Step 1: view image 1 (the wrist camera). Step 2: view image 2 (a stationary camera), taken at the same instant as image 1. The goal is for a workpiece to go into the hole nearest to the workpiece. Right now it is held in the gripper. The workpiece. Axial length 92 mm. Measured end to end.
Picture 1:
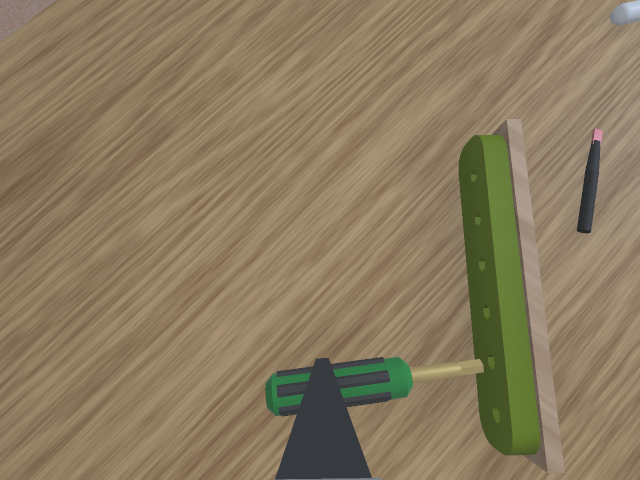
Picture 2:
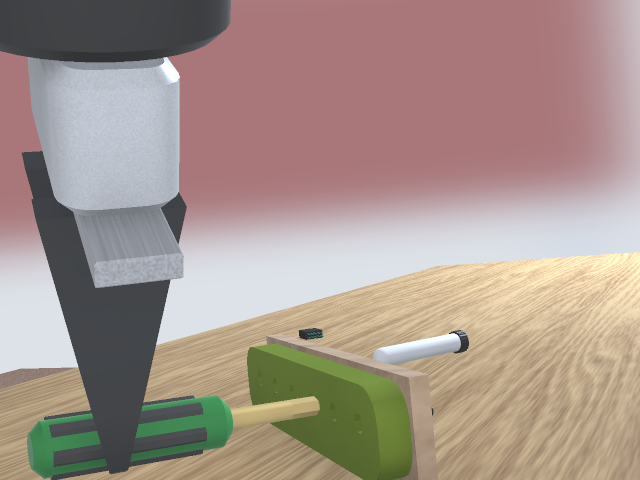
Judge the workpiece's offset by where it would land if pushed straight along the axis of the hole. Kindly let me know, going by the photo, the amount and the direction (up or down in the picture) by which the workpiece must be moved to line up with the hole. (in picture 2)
Down, 3 mm

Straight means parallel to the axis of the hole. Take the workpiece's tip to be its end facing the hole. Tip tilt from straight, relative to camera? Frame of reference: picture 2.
6.7° away from the camera.

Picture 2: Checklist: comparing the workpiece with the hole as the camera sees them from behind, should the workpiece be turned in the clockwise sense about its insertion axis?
No

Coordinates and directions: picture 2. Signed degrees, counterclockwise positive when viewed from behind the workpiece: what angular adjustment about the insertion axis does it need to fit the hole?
+19.5

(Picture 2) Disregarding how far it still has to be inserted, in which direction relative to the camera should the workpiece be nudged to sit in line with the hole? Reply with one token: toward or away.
away
